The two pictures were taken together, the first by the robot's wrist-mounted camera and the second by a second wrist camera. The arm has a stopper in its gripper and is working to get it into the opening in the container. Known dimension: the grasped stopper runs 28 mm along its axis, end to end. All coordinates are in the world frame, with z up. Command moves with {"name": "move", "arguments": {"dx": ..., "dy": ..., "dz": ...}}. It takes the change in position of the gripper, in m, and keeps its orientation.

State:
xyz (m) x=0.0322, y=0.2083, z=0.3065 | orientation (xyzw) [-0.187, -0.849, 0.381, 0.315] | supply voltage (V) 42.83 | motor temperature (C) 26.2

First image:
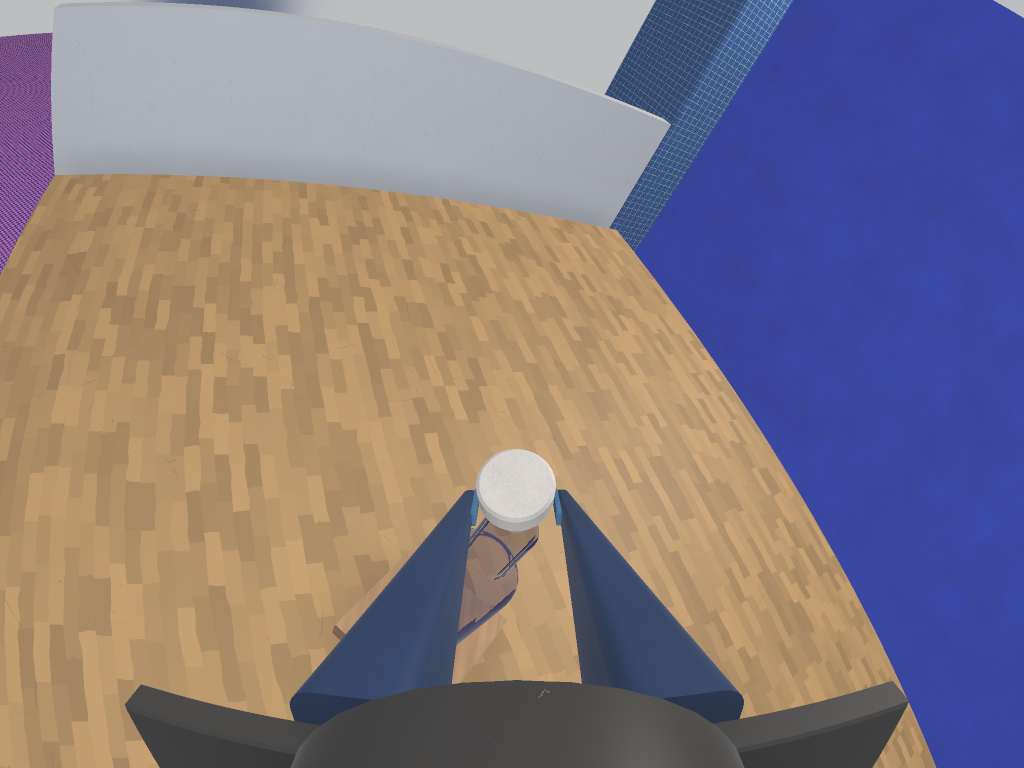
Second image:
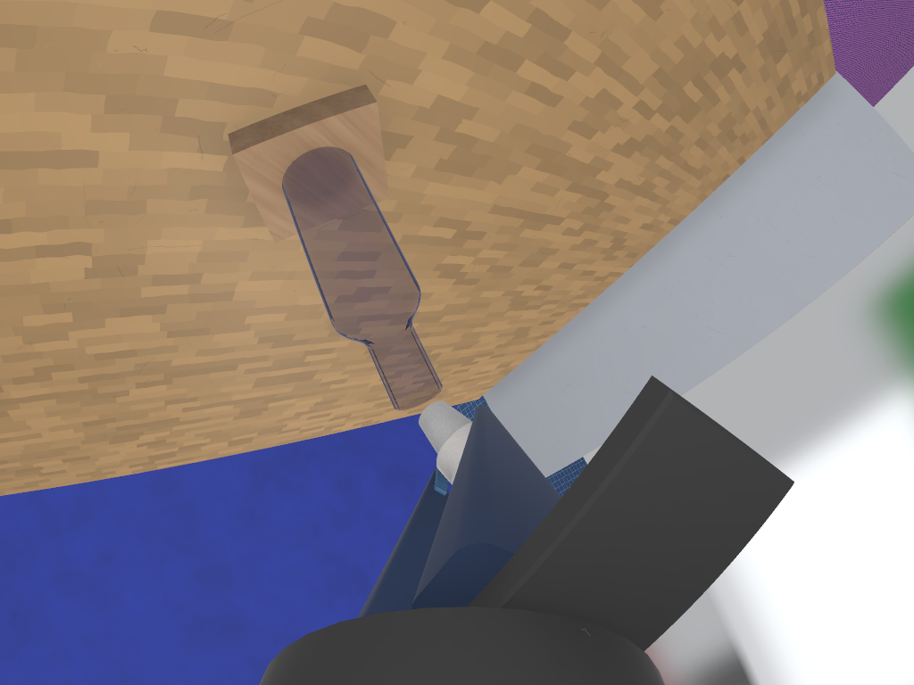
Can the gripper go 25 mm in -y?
{"name": "move", "arguments": {"dx": 0.0000, "dy": -0.0250, "dz": 0.0000}}
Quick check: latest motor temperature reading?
26.2 C
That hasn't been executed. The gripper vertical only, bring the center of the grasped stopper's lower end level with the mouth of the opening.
{"name": "move", "arguments": {"dx": 0.0000, "dy": 0.0000, "dz": -0.0088}}
